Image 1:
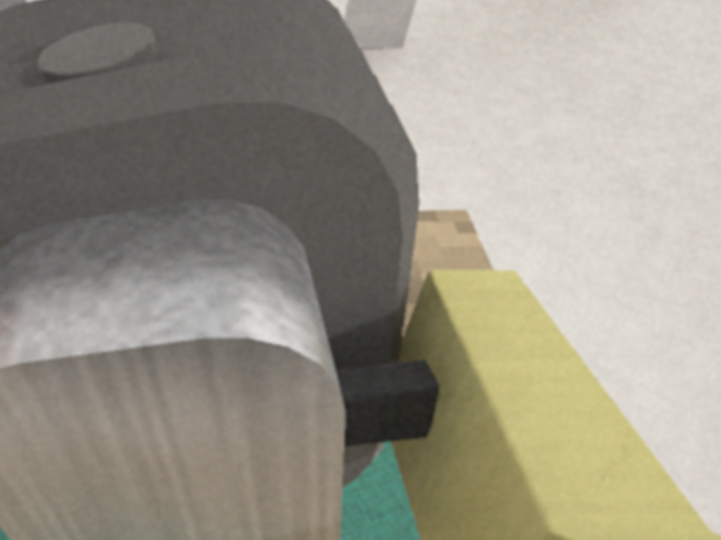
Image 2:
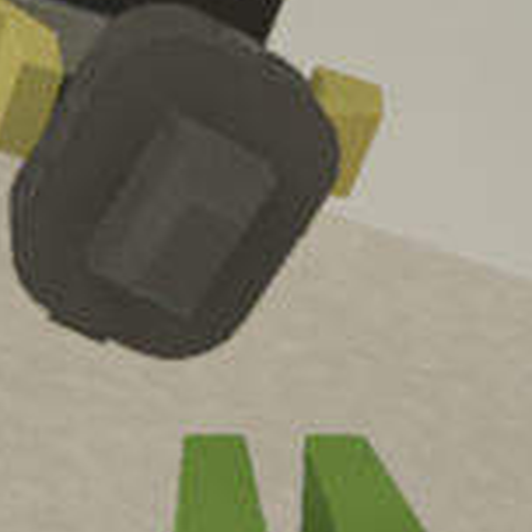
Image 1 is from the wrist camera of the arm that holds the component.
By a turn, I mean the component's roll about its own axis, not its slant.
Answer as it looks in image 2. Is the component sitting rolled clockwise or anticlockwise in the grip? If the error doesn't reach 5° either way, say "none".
Clockwise
